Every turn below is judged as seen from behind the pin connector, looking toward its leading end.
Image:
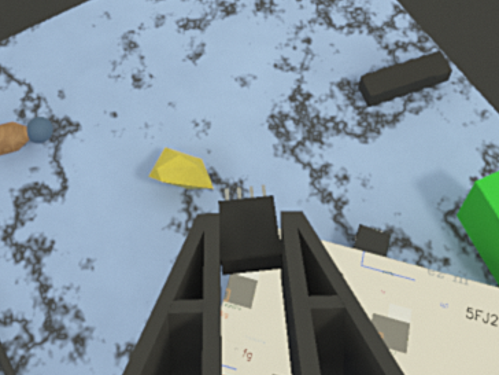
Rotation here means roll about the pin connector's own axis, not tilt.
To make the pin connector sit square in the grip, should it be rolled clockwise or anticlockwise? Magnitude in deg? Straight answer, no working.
4 degrees clockwise
